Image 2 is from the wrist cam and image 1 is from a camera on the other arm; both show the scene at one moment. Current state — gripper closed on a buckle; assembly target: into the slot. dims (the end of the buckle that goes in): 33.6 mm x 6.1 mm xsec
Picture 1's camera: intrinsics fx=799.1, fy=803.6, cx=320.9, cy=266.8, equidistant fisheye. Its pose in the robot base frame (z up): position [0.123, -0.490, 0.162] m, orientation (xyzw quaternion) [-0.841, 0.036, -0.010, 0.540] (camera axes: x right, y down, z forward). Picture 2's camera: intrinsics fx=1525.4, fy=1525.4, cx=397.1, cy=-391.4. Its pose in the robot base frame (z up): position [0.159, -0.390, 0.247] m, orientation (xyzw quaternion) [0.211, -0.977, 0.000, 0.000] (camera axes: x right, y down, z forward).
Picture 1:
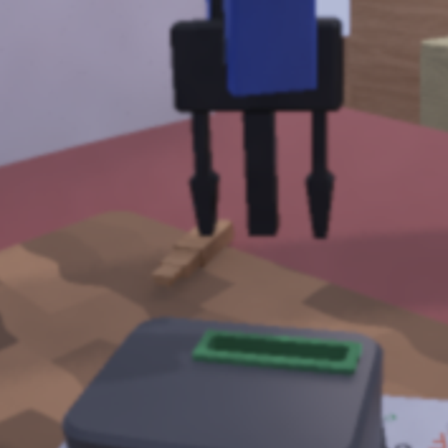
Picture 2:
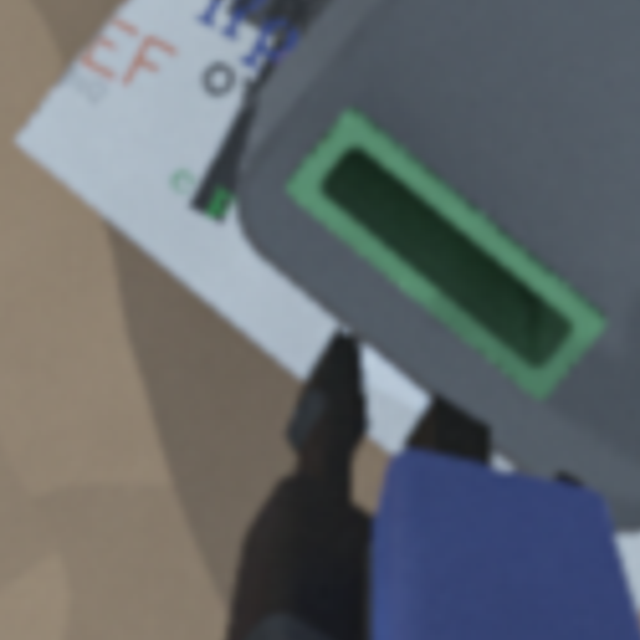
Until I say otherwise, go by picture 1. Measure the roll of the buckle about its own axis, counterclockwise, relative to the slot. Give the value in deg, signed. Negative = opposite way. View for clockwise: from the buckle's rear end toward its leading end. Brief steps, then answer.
Across its leading end, its midline runs from (201, 232) to (328, 233)
Matched to the slot, that would run from (203, 229) to (327, 237)
So it's rolled about 7° counterclockwise
So: 7

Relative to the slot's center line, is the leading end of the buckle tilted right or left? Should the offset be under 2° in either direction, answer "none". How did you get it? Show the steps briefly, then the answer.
Leading end at (263, 232)
30 mm back along its center line: (258, 107)
If it were straight, that would be at (257, 107)
The difference has a component of 1.4 px right
At about 4.49 px/mm, that's 1.4 / 4.49 = 0.3 mm
Its rear end leans asin(0.3 / 30) = 1° that way, so its leading end points left
So: none

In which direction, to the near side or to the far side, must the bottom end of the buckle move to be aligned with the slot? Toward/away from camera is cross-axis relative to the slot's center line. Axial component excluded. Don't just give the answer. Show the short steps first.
Picture 1: leading end at (263, 232), slot at (276, 348)
Picture 2: leading end at (446, 431), slot at (446, 257)
Let g be the gap along the axis, d the offset away from picture 1's camera, and s the offset to the right in picture 1
s ≈ -1.6 mm
In picture 1 it looks 27.0 mm out along the axis: 0.86 g + 0.5 d = 27.0
In picture 2 it looks 16.2 mm out along the axis: 0.39 g + 0.81 d - 0.43 s = 16.2
Solving: g = 28.1 mm, d = 5.6 mm
So: Near side

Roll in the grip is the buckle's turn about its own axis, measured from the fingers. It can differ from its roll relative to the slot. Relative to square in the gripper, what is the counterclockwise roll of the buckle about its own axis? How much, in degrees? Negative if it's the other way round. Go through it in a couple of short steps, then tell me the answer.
Across its leading end, its midline runs from (201, 232) to (328, 233)
Square in the fingers, that would run from (200, 240) to (325, 225)
So it's rolled about 20° clockwise
So: -20
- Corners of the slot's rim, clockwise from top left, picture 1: (213, 334), (350, 346), (345, 362), (203, 349)
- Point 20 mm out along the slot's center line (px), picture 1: (272, 273)
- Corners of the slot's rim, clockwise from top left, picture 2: (353, 139), (579, 326), (538, 374), (313, 188)
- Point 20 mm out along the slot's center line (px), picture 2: (452, 336)
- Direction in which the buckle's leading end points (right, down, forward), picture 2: [0.01, 0.01, 1.00]
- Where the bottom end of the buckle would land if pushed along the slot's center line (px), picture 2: (439, 305)
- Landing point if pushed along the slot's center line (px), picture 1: (269, 336)

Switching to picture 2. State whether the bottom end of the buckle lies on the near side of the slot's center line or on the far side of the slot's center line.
Far side

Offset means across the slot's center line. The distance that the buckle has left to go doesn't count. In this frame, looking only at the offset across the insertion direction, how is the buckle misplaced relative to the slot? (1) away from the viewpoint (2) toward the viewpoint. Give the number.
1

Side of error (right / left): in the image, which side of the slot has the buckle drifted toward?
Left
